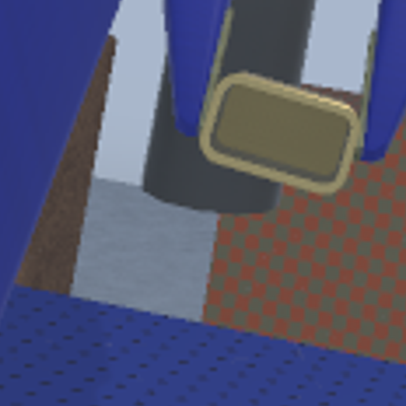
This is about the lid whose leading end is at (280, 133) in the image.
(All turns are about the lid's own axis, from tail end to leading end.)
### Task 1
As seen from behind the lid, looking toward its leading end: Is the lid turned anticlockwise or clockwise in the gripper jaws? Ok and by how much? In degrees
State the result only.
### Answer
anticlockwise, 8°
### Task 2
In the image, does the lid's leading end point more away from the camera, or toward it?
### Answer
toward
